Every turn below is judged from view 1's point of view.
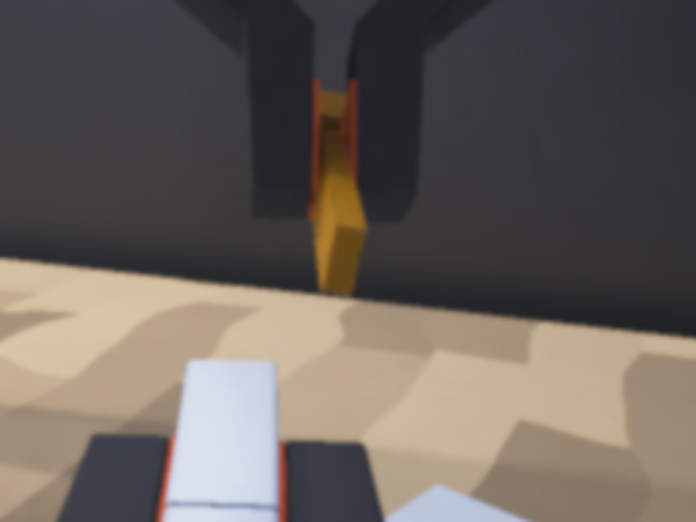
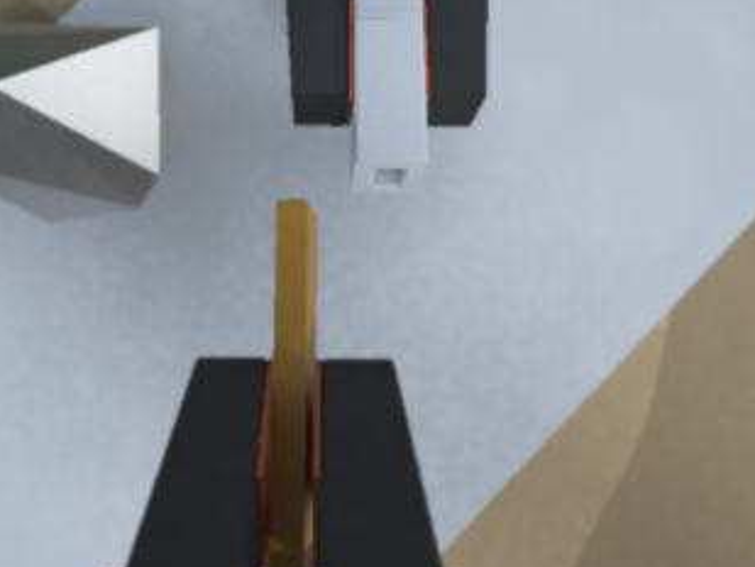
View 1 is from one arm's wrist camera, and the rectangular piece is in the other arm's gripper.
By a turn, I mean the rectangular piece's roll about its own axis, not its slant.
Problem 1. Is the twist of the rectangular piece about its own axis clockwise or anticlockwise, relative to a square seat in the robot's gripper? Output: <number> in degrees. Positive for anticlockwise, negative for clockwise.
-7.4
